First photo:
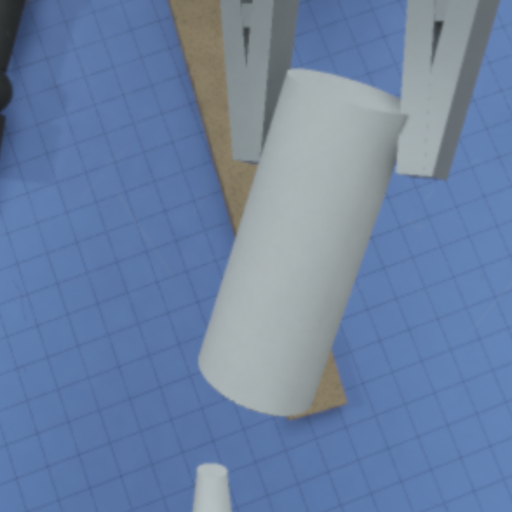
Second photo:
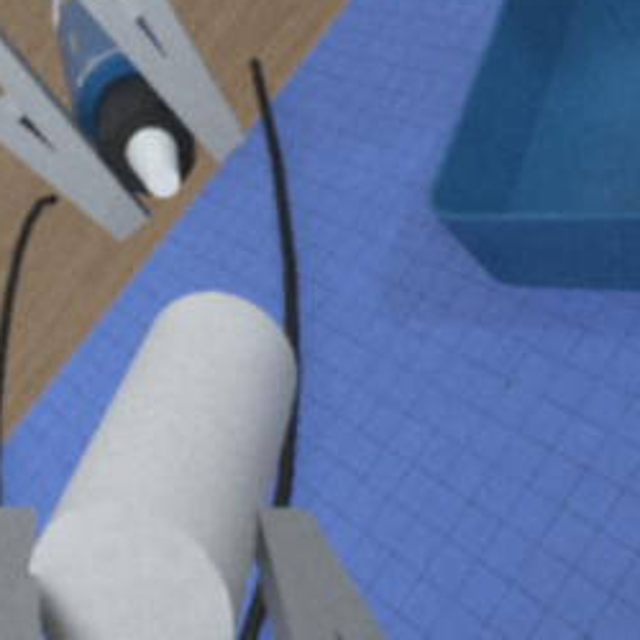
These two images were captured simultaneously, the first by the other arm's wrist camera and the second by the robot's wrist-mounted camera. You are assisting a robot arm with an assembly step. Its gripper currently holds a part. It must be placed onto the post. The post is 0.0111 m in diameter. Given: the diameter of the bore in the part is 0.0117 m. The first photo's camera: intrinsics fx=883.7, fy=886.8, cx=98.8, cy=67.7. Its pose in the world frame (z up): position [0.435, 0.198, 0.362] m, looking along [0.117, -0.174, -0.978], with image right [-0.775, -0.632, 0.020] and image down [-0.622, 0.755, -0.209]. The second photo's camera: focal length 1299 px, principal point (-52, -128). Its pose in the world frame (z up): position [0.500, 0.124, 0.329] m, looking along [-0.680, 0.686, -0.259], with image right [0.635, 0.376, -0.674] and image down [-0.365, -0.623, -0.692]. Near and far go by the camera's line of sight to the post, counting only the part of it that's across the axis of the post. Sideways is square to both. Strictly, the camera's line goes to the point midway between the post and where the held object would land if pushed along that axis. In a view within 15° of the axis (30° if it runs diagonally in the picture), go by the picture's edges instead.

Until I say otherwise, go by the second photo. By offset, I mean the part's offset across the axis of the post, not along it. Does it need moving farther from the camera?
No.
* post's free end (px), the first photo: (212, 470)
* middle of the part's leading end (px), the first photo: (254, 379)
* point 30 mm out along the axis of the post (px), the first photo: (211, 205)
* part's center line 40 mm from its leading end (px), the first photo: (347, 95)
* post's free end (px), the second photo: (163, 182)
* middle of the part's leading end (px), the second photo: (220, 364)
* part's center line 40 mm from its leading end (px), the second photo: (130, 598)
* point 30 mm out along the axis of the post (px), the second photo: (209, 298)
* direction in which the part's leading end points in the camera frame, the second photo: [0.36, -0.09, 0.93]
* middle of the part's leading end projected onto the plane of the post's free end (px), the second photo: (213, 346)
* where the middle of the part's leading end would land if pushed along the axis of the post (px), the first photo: (254, 409)

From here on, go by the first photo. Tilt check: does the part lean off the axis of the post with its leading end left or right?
left

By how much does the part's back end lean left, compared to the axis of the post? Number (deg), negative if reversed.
-16
